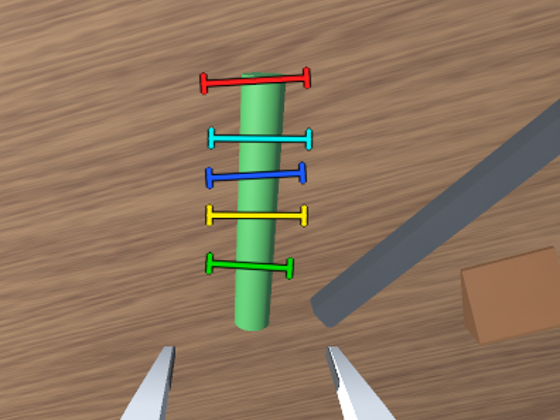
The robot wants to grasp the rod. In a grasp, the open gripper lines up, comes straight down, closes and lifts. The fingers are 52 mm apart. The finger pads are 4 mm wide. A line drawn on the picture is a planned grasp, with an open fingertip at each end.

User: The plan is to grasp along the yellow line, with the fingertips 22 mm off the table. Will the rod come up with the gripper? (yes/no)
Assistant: no
